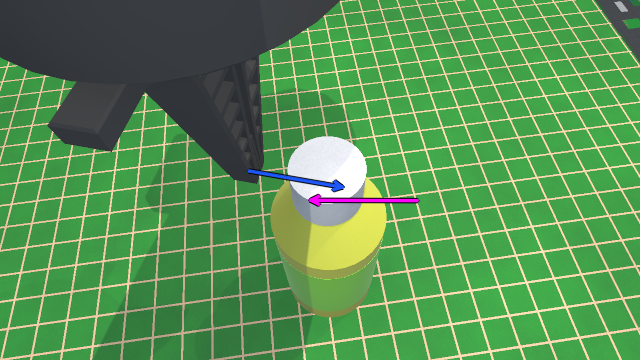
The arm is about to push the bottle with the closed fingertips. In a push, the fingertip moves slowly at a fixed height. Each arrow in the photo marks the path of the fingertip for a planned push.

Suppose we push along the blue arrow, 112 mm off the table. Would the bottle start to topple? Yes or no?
Yes

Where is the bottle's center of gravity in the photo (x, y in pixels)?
(329, 242)
